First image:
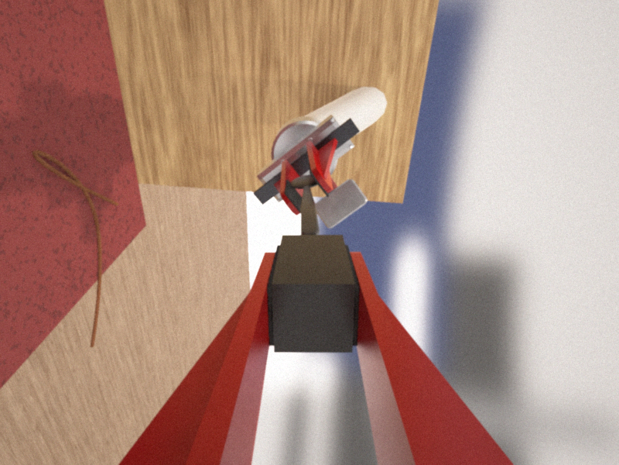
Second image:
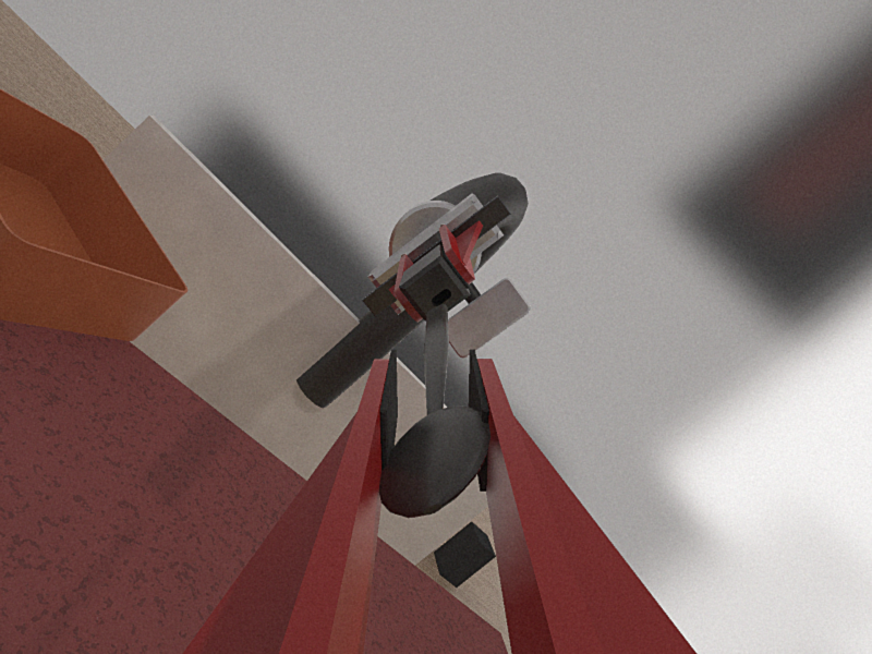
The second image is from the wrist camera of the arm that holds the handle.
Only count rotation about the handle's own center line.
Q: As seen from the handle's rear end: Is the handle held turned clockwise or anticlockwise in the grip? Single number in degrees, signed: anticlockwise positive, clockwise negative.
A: 28
